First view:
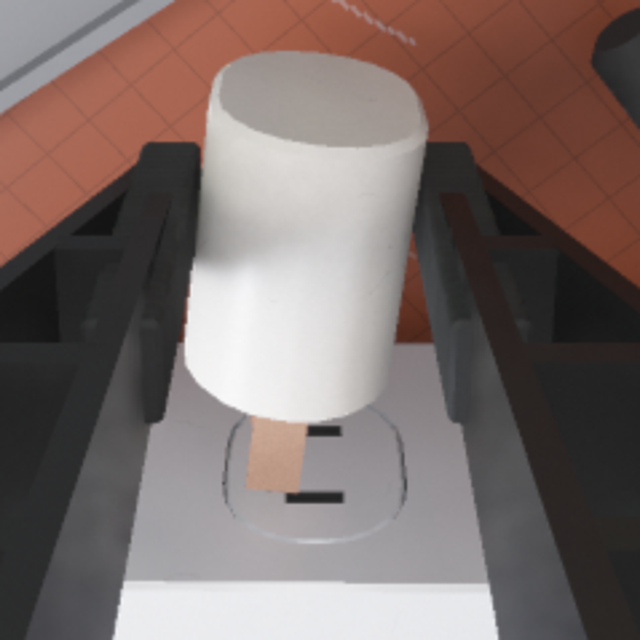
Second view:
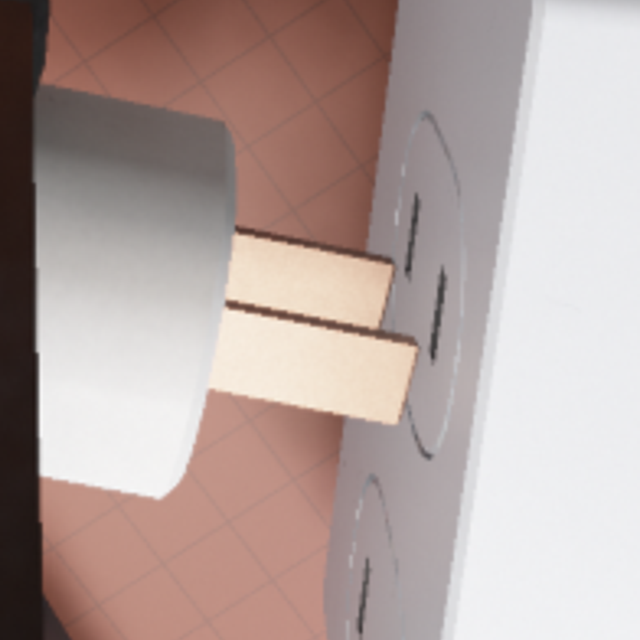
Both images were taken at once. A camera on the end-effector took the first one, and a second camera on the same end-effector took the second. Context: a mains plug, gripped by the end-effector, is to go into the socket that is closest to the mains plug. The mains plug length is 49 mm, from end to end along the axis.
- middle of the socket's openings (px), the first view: [314, 462]
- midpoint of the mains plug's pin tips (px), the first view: [273, 454]
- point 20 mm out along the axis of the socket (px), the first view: [315, 323]
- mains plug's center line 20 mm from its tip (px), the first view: [291, 314]
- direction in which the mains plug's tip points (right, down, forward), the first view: [-0.12, 0.95, 0.29]
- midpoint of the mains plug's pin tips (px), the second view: [398, 337]
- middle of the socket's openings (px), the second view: [424, 273]
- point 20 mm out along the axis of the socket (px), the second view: [170, 252]
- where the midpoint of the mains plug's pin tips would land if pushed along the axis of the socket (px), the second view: [416, 338]
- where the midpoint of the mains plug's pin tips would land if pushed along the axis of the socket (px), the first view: [273, 464]
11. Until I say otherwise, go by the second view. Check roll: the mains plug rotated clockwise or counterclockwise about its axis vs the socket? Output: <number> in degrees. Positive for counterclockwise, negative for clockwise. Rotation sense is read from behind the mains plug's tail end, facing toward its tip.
1
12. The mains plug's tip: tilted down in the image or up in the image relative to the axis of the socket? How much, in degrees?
6° down
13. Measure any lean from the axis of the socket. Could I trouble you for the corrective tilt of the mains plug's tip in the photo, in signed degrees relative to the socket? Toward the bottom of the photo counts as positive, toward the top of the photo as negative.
-6°
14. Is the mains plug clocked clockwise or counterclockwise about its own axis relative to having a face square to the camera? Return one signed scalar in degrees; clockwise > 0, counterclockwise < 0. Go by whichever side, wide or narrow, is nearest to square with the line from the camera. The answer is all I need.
27
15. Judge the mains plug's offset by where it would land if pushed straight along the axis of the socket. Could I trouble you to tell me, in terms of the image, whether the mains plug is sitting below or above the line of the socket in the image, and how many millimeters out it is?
Below, 4.8 mm
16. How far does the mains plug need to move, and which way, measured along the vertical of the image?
4.8 mm toward the top
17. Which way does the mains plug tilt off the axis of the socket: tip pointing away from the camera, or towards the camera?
away
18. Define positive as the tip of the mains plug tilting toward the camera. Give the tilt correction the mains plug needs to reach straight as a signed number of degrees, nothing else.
3
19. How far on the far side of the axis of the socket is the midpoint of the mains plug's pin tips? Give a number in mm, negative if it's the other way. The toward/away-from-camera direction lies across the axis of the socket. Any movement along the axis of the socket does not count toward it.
2.1
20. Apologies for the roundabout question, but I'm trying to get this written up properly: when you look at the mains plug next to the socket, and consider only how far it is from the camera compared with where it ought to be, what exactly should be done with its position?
Move it closer to the camera
